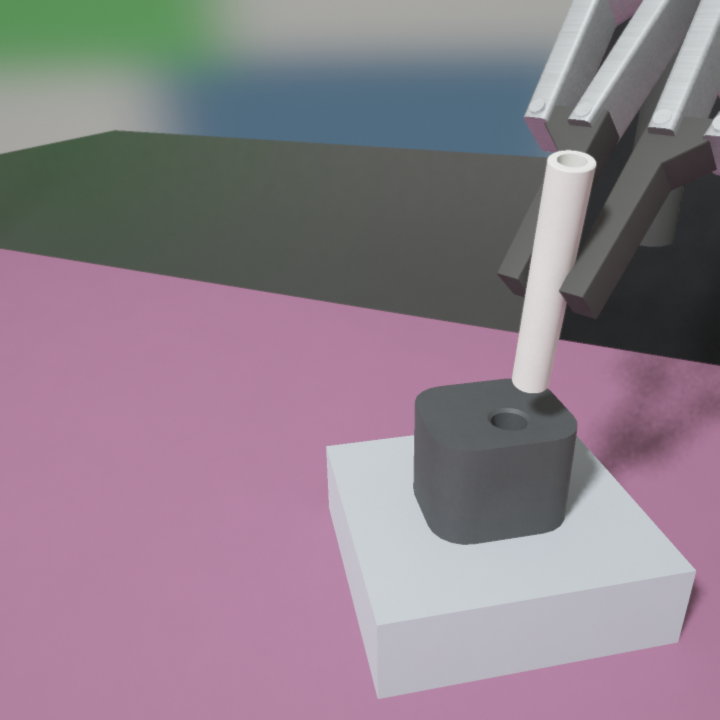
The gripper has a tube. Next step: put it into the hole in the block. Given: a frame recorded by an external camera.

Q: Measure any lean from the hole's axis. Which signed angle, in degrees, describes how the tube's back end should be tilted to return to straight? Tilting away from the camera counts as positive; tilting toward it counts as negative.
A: +14.8°

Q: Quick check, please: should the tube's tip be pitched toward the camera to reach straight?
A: Yes

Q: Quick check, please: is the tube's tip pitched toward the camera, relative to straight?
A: No

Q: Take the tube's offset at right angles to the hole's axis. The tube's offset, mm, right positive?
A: 5.3 mm

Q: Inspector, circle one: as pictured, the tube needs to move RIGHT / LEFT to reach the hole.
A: Left

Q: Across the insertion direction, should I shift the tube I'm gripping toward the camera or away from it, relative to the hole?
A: I should shift it away from the camera.

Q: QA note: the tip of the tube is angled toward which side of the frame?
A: Left
